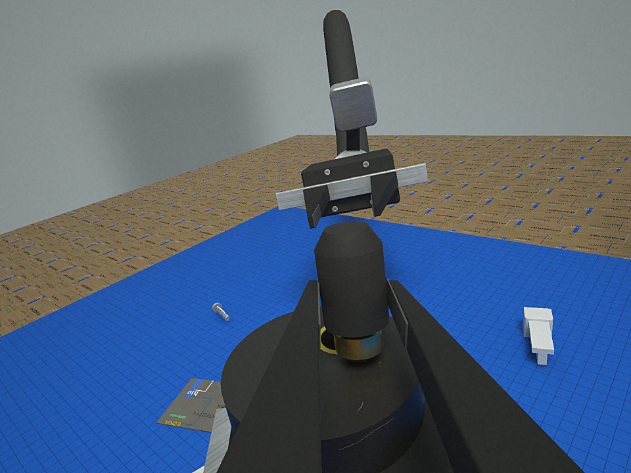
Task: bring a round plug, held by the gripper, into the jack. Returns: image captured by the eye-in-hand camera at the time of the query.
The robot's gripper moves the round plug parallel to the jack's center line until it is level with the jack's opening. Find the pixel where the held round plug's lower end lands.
[360, 357]
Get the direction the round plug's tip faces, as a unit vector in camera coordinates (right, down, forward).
[0.13, 0.95, 0.27]
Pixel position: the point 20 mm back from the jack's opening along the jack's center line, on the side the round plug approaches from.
[337, 296]
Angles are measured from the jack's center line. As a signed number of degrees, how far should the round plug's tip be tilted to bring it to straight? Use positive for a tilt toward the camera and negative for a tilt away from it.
-6.6°
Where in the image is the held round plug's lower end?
[360, 352]
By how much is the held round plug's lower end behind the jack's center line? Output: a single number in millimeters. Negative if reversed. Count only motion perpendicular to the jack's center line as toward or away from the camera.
-15.3
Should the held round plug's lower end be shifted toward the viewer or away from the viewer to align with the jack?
Away
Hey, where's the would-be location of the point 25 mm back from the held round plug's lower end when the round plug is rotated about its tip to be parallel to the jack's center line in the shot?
[352, 298]
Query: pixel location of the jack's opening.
[343, 336]
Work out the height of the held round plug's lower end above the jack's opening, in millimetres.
2.3
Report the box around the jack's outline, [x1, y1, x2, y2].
[320, 323, 366, 350]
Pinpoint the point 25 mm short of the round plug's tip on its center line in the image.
[353, 294]
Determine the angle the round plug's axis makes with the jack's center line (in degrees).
6.7
